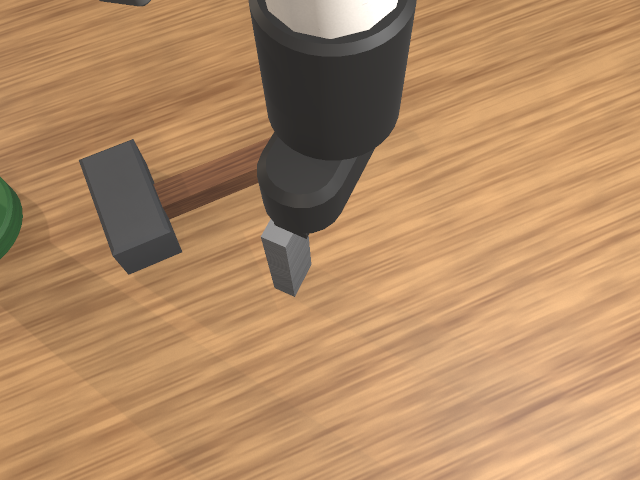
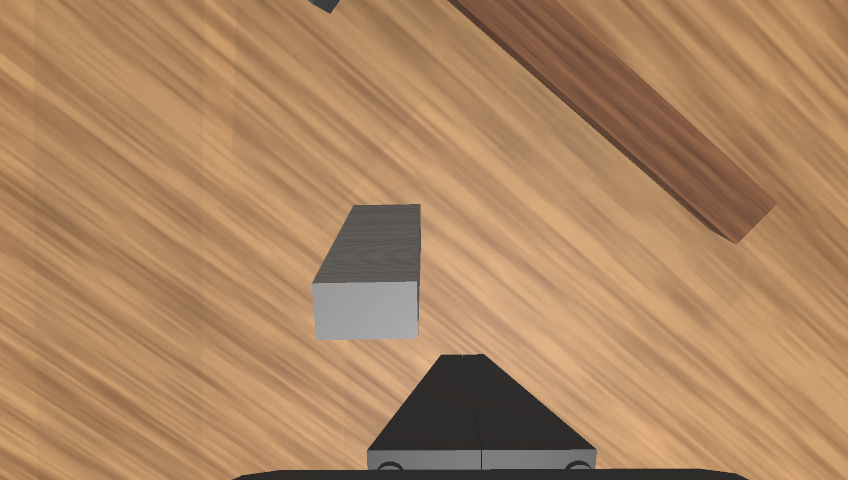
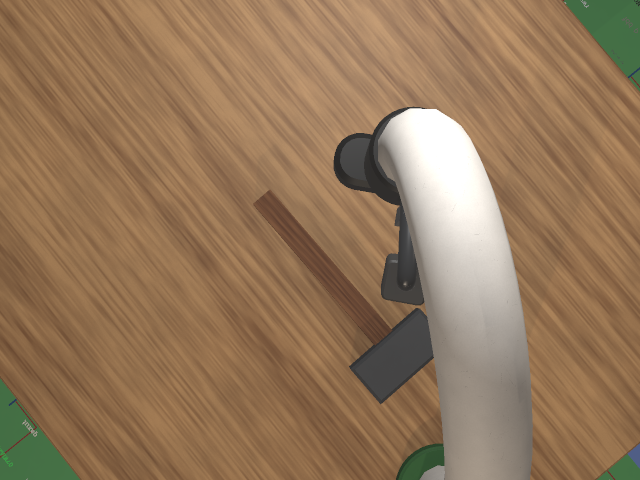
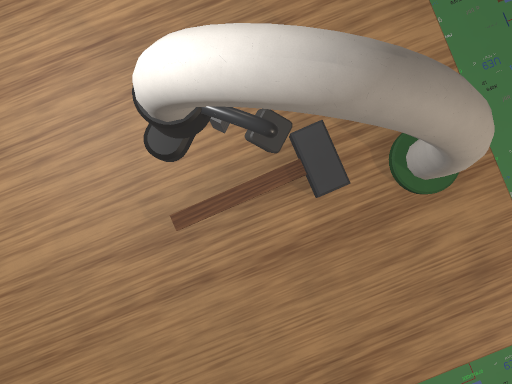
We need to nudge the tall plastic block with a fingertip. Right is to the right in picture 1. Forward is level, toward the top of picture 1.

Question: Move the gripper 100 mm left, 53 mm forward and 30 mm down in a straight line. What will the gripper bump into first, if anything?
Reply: Nothing
